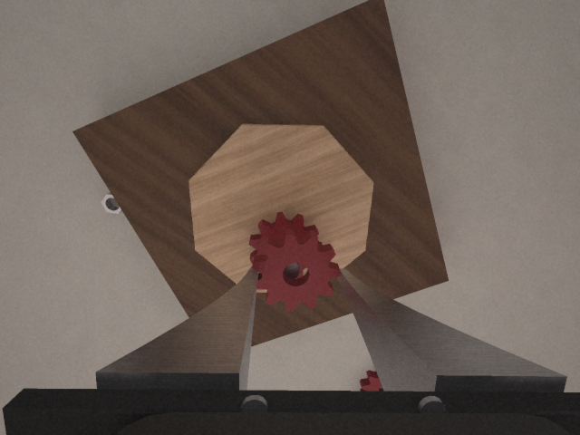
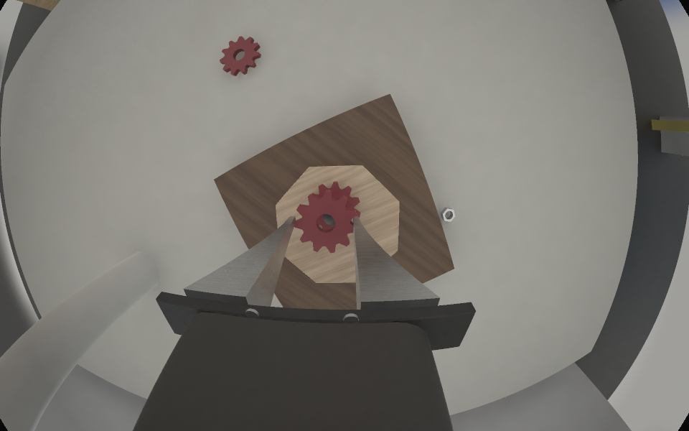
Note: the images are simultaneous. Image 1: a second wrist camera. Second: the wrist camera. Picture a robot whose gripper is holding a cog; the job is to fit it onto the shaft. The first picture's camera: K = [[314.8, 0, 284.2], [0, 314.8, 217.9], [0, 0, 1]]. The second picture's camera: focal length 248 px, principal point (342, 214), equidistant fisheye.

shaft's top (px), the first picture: (287, 270)
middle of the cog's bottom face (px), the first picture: (295, 267)
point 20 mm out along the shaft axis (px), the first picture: (289, 293)
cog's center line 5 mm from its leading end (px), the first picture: (295, 272)
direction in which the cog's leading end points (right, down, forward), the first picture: [-0.03, -0.36, 0.93]
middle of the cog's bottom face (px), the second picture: (326, 220)
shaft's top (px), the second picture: (331, 216)
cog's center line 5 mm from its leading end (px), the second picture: (325, 222)
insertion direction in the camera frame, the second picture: [0.01, -0.23, 0.97]
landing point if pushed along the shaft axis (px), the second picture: (326, 220)
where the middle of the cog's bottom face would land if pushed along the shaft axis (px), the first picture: (294, 266)
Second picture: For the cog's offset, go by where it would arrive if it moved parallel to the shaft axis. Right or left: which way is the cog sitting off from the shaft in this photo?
left
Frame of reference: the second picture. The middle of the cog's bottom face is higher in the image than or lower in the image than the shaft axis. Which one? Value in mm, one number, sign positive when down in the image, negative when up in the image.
+3
